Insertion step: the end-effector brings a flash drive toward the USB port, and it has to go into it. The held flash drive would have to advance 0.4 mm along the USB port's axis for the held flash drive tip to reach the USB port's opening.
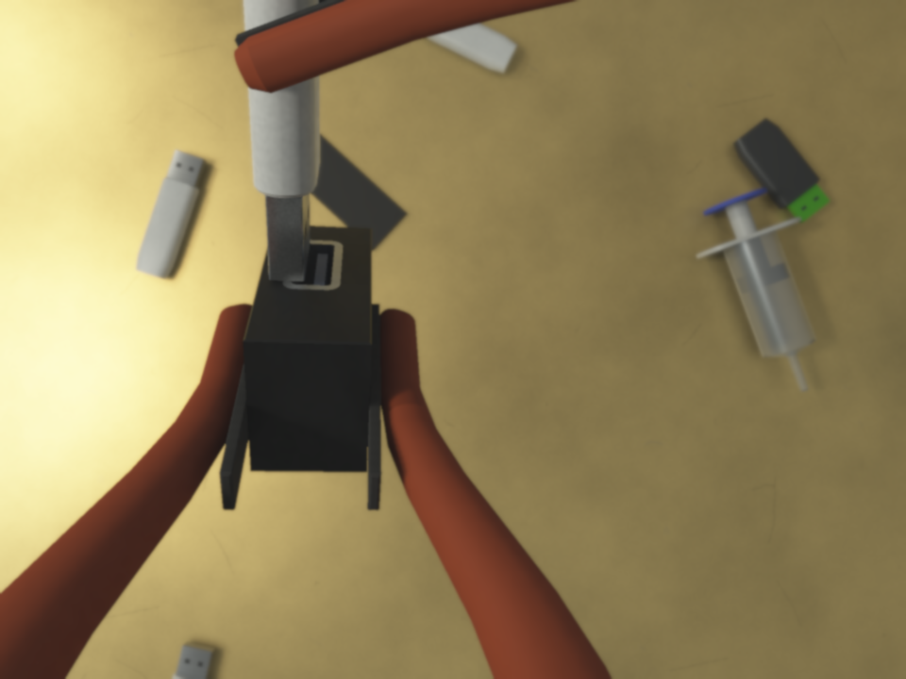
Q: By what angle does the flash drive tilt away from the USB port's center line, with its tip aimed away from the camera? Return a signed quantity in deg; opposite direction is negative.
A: 3
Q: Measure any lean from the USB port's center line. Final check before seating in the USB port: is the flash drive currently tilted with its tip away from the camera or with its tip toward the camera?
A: It is tilted with its tip 3° away from the camera.
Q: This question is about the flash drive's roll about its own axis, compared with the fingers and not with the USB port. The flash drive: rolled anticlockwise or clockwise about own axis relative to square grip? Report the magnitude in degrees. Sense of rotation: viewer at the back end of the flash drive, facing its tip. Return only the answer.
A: 0°
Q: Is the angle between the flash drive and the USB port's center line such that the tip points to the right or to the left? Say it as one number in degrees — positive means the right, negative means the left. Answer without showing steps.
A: 0
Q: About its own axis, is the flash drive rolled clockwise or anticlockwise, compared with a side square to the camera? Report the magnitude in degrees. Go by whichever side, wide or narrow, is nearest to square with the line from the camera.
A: clockwise, 6°
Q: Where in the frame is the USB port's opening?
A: (314, 263)
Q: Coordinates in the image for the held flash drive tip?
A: (290, 259)
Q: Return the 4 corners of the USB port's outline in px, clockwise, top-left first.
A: (298, 243), (335, 244), (331, 286), (291, 284)
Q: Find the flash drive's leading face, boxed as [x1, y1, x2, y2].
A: [268, 238, 310, 282]
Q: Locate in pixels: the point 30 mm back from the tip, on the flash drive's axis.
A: (283, 27)
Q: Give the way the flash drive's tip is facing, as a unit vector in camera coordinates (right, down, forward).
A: [-0.09, 0.83, 0.56]
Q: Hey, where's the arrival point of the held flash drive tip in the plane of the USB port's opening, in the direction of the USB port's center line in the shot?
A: (290, 262)
